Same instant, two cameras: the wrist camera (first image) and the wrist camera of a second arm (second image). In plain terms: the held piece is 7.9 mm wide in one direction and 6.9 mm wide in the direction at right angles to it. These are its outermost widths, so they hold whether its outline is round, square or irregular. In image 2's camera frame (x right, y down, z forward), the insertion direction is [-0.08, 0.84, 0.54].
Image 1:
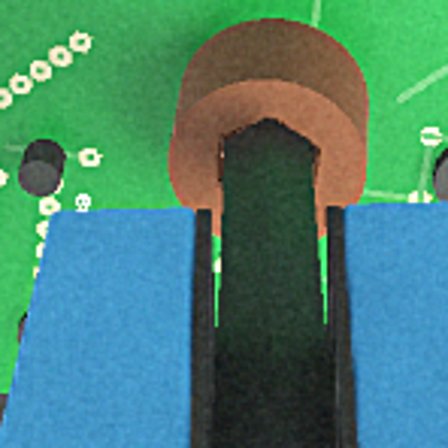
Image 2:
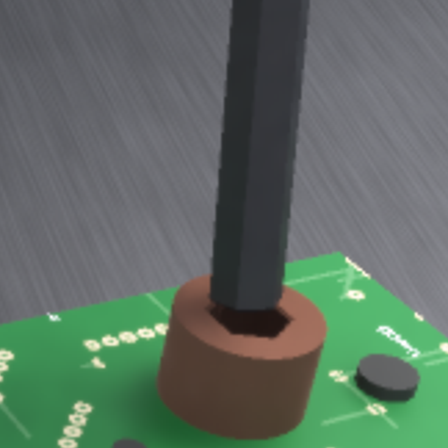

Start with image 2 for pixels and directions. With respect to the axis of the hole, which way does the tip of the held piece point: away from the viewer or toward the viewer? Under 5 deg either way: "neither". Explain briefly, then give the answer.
If it were straight, the held piece would be seen about 59° from end-on
It's seen about 70° from end-on
Its tail end leans 70 - 59 = 11° away from the viewer, so its tip points toward the viewer
So: toward
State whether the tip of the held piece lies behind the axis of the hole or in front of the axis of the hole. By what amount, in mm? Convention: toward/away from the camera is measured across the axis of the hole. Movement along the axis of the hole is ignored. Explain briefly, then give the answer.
Image 2: tip at x=245, y=302, hole at x=249, y=314
Image 1: tip at x=267, y=161, hole at x=267, y=166
Let g be the gap along the axis, d the offset away from image 2's camera, and s the offset to the right in image 2
s ≈ -0.7 mm
In image 2 it looks 1.2 mm out along the axis: 0.85 g + 0.53 d = 1.2
In image 1 it looks -0.4 mm out along the axis: 0.53 g - 0.61 d + 0.59 s = -0.4
Solving: g = 0.9 mm, d = 0.8 mm
So: behind, 0.8 mm
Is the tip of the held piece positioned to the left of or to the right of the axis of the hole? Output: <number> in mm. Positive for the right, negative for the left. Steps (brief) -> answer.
Tip at x=245, y=302, hole at x=249, y=314
Gap along the axis ≈ 0.9 mm
Pushed straight in, it lands at x=243, y=309
Its miss has a component of 7.0 px to the left
Scale that way ≈ 9.65 px/mm
Offset = 7.0 / 9.65 = 0.7 mm
So: -0.7
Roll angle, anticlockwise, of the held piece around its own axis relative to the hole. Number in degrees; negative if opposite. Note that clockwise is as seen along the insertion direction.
+8
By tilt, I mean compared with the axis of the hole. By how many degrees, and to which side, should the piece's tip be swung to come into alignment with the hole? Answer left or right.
8 degrees, left
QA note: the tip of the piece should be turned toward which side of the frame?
Left
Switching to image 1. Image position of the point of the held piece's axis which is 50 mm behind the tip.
x=273, y=428
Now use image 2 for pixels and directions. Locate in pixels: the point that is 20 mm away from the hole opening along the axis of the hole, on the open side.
x=289, y=148
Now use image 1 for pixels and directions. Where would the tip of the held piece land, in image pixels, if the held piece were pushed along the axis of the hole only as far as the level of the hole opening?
x=268, y=155
